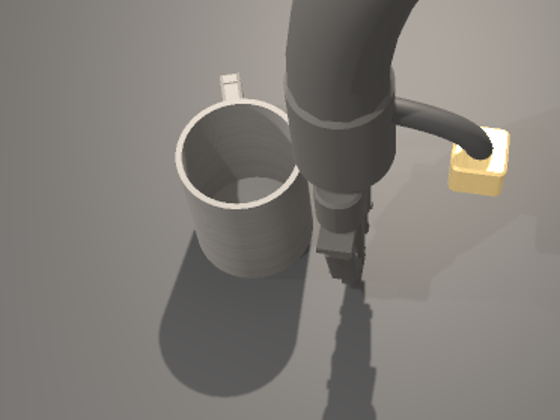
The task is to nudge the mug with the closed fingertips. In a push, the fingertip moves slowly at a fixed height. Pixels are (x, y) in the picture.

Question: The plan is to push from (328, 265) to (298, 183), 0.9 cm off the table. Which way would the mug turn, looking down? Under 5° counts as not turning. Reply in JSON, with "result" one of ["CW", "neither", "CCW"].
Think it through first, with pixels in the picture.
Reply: In the picture, it goes mostly up.
The center of mass is at (247, 187). Projected to the push's height, it's at (252, 210).
The push's line passes right of the center of mass.
Pushing up, right of the center of mass, turns it counterclockwise.
Answer: {"result": "CCW"}
